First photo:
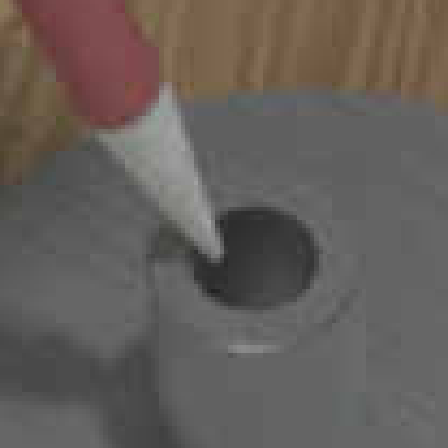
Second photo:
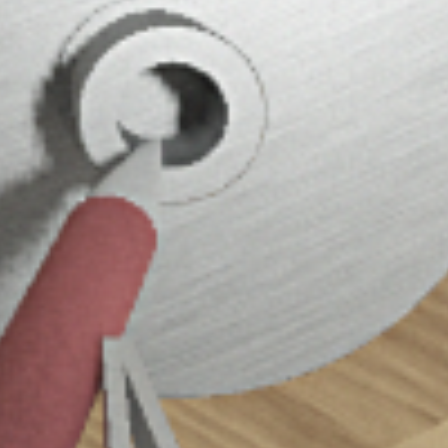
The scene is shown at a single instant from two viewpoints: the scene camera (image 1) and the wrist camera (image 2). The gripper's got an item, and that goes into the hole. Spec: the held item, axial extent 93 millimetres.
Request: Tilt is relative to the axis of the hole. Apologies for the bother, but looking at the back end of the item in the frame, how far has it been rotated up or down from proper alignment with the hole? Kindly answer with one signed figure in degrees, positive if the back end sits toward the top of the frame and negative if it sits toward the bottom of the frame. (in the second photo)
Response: -14°

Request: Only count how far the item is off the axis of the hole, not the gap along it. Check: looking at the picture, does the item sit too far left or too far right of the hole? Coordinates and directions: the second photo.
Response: Too far left

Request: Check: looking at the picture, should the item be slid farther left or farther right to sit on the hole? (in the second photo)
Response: Farther right

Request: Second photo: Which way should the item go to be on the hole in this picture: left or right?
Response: right

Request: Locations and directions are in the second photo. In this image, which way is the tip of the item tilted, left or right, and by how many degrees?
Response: Right, 14 degrees

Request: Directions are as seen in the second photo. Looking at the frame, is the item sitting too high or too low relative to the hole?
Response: Too low

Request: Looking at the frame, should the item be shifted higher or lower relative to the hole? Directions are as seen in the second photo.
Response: Higher

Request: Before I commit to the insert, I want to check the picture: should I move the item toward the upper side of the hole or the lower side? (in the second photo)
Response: Move it toward the upper side in the picture.
